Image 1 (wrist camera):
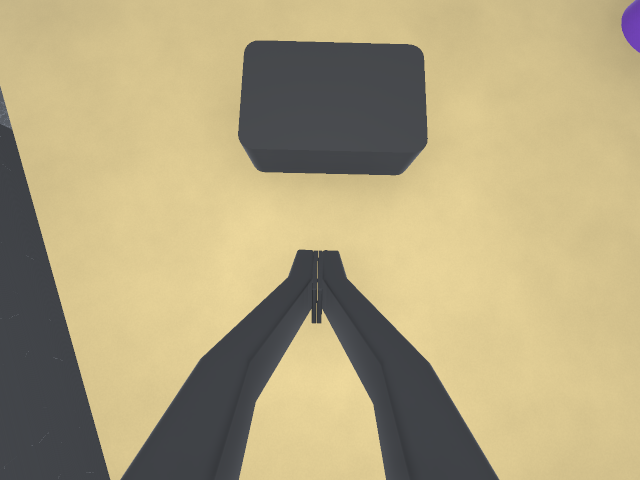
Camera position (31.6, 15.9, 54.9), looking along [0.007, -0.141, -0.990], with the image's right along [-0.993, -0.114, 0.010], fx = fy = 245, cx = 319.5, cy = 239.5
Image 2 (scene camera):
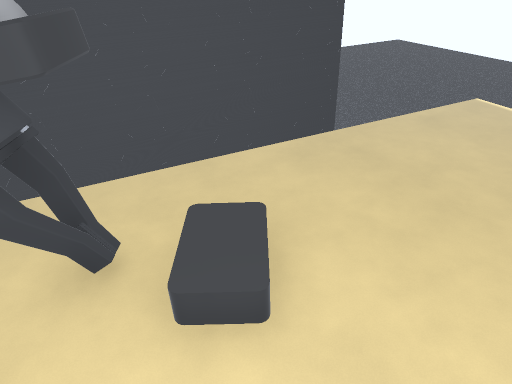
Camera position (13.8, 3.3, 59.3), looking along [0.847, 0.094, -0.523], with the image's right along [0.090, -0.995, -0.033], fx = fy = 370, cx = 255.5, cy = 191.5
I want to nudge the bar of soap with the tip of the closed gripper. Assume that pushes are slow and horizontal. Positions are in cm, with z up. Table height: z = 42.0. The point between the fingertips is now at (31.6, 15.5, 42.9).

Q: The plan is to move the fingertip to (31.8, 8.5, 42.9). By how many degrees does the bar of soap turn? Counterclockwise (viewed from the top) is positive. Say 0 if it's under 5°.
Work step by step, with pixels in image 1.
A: The push goes from (317, 265) to (329, 133).
In image 1, it goes mostly up.
The center of mass is at (332, 112). Projected to the push's height, it's at (331, 117).
The push's line passes through the center of mass.
Pushing up, through the center of mass, slides it with almost no turn.
Answer: 0
